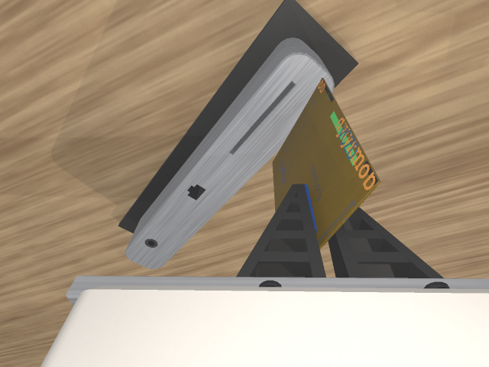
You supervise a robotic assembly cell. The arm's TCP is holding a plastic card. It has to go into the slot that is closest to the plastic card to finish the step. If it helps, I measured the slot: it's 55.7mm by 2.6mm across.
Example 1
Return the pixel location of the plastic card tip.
(295, 124)
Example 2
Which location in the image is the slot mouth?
(259, 121)
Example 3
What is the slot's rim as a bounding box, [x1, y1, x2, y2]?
[229, 81, 295, 155]
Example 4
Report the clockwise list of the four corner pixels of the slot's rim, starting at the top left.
(291, 81), (295, 85), (232, 155), (229, 152)
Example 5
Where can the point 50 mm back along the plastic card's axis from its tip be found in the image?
(307, 177)
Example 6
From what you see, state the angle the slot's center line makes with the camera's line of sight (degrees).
25 degrees
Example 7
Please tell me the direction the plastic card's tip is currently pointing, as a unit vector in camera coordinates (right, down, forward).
[0.04, -0.60, 0.80]
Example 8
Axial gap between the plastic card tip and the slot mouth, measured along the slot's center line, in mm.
8.6 mm
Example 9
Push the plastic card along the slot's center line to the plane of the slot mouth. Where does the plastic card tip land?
(294, 117)
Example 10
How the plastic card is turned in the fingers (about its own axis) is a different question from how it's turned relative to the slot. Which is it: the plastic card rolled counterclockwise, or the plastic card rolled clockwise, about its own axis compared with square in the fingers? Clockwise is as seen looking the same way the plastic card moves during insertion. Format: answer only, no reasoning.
clockwise
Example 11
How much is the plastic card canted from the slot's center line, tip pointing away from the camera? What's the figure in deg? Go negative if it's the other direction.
0
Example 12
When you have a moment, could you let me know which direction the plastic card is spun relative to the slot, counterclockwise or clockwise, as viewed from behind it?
Counterclockwise
